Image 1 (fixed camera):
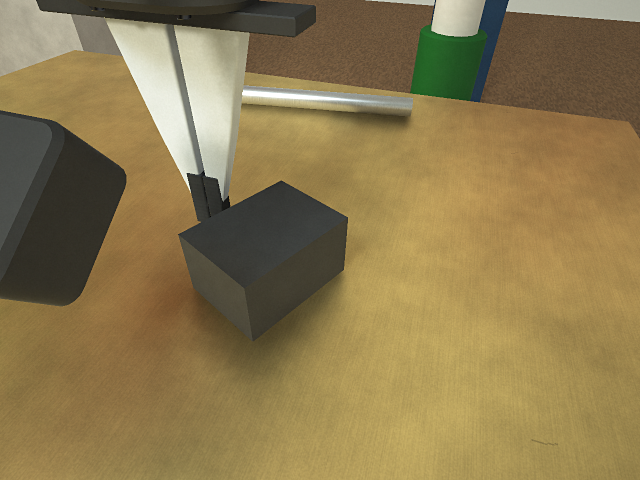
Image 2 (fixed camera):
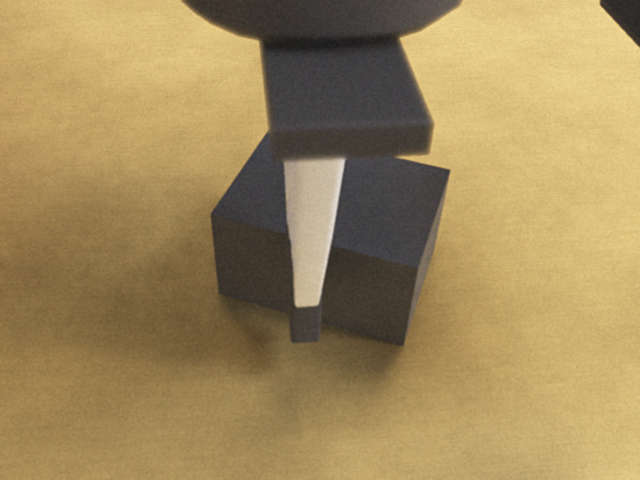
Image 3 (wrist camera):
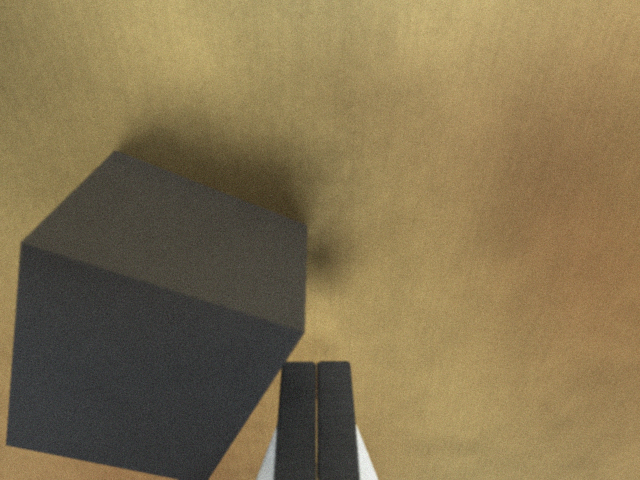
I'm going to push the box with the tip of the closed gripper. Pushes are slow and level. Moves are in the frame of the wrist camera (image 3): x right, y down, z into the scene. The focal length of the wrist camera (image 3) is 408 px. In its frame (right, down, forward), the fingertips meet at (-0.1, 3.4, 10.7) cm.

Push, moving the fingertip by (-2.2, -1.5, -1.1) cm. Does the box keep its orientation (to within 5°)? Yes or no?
No

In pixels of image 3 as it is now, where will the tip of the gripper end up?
(221, 320)
